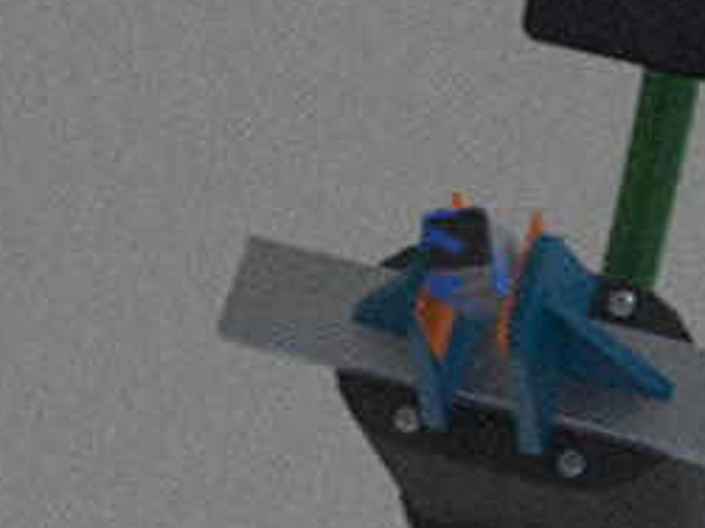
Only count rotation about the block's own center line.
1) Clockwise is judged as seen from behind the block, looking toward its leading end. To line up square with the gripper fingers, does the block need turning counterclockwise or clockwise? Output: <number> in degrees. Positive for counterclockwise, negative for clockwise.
20
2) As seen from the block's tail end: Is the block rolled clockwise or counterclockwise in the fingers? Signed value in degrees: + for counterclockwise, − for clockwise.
-20
